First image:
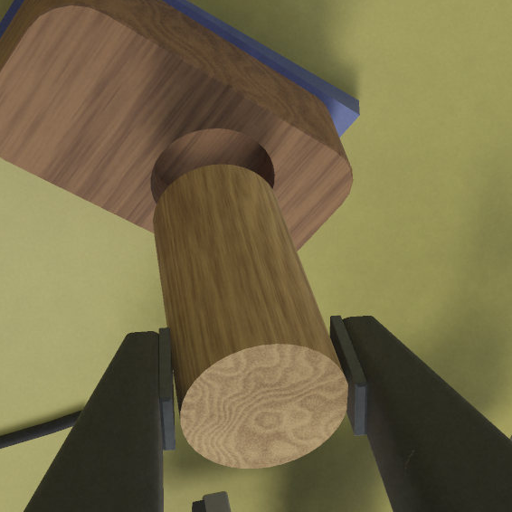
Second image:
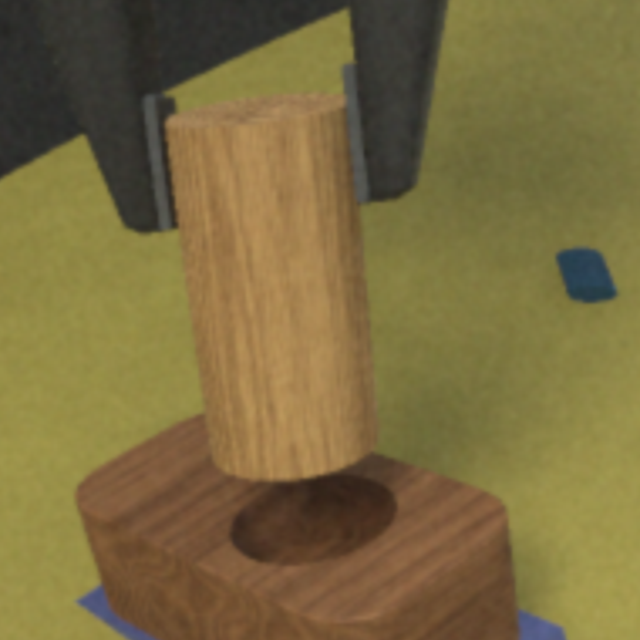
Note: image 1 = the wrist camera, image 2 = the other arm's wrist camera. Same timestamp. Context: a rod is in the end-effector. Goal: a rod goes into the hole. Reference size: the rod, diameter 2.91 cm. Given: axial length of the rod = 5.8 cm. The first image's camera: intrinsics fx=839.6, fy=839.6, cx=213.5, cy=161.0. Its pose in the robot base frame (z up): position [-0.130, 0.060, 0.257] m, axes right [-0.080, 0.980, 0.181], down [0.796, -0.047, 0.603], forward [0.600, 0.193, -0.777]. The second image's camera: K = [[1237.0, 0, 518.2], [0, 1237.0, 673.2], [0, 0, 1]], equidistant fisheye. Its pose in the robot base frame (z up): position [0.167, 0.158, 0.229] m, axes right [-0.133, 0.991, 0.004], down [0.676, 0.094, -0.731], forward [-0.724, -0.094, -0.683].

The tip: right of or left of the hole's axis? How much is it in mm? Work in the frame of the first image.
Left, 0.5 mm

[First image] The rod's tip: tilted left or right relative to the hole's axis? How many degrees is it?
Left, 3°

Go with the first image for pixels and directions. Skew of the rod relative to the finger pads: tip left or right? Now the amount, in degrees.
Left, 4°

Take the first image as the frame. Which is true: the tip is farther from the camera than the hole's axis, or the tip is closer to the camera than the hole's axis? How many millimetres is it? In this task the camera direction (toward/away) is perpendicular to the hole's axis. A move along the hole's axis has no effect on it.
Closer, 0.2 mm

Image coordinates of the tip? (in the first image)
[216, 219]

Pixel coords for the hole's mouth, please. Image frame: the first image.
[212, 181]

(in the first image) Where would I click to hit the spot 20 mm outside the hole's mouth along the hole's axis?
[220, 233]

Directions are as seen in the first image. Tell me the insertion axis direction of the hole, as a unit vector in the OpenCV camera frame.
[-0.09, -0.56, 0.83]

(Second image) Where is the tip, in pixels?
[295, 442]

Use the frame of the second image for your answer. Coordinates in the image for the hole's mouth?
[313, 517]

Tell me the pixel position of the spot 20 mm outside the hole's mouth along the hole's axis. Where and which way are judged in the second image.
[292, 418]

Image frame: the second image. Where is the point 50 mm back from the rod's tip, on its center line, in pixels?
[263, 157]

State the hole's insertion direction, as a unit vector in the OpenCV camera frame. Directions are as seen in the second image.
[0.08, 0.78, 0.63]

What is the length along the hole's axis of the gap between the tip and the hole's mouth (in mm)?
15.1 mm

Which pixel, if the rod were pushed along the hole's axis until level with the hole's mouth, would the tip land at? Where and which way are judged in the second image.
[310, 517]

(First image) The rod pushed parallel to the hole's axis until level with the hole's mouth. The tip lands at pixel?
[210, 181]
